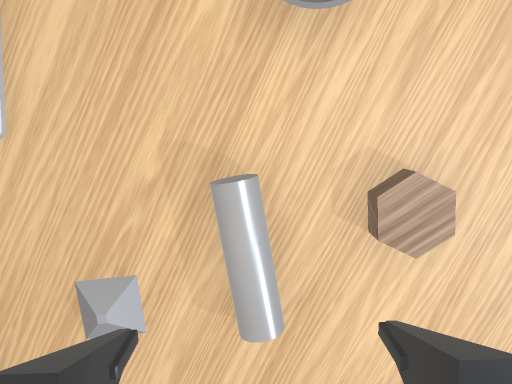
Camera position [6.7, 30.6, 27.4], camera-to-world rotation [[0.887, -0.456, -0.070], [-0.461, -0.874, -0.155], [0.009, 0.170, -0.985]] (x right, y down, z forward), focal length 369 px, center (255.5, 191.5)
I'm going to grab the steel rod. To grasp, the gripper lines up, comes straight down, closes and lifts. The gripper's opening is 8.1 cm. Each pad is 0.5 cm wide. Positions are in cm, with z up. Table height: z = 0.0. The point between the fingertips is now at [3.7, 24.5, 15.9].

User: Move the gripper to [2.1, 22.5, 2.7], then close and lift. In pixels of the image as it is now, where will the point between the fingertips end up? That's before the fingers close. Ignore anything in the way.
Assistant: [248, 263]

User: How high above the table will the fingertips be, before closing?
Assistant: 2.7 cm

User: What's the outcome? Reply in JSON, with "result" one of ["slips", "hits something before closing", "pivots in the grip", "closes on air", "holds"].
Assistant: {"result": "slips"}

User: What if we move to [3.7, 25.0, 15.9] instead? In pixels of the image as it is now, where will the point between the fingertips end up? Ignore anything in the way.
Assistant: [252, 321]

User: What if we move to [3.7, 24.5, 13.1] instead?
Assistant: [257, 294]

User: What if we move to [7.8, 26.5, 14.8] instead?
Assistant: [335, 218]

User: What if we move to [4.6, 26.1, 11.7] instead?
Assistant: [257, 242]

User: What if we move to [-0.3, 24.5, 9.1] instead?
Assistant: [189, 295]

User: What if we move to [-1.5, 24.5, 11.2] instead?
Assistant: [159, 324]

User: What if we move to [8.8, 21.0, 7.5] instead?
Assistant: [365, 263]
